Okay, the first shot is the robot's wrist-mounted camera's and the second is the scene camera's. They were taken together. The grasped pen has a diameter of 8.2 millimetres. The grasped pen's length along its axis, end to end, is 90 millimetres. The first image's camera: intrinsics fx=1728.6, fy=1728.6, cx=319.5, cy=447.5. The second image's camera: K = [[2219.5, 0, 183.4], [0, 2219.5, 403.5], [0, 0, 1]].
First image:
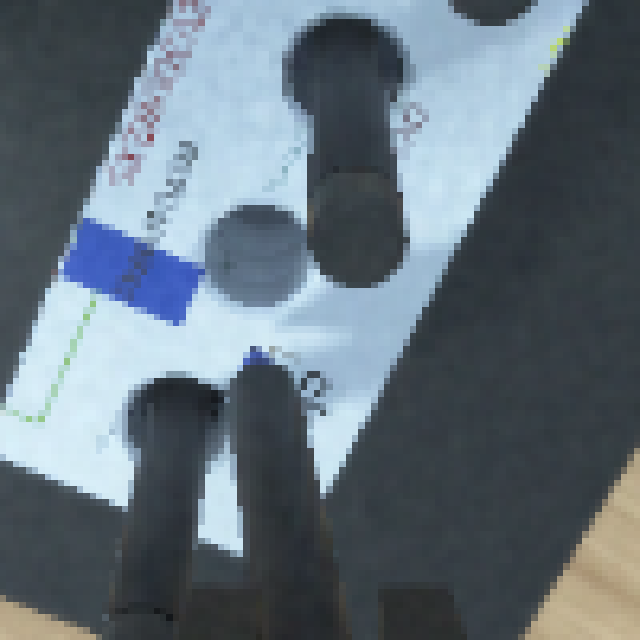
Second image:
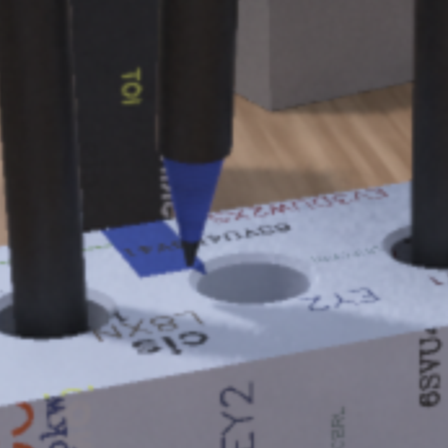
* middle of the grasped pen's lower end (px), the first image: (254, 347)
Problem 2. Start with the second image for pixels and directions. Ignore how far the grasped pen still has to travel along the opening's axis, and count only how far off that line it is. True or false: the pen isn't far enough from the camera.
True
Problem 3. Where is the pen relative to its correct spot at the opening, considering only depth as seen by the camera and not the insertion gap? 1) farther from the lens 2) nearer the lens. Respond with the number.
2
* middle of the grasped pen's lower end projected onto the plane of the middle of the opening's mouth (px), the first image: (255, 333)
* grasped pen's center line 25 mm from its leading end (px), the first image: (269, 438)
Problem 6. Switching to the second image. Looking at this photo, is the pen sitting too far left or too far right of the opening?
It's sitting too far left.
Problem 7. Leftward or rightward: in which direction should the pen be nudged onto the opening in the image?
Rightward
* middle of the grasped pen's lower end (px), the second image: (189, 265)
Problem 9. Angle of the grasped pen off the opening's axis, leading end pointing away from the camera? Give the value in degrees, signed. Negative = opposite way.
4.0
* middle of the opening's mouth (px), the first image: (258, 258)
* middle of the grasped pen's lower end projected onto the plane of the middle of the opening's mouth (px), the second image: (191, 301)
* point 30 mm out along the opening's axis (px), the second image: (248, 20)
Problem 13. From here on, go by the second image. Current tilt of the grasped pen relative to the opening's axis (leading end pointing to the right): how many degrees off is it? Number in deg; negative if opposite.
-3.5
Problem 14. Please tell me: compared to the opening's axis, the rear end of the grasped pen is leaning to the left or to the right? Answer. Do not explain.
right
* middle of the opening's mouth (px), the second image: (253, 277)
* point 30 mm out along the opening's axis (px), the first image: (250, 356)
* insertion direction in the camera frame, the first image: [0.00, -0.43, 0.90]
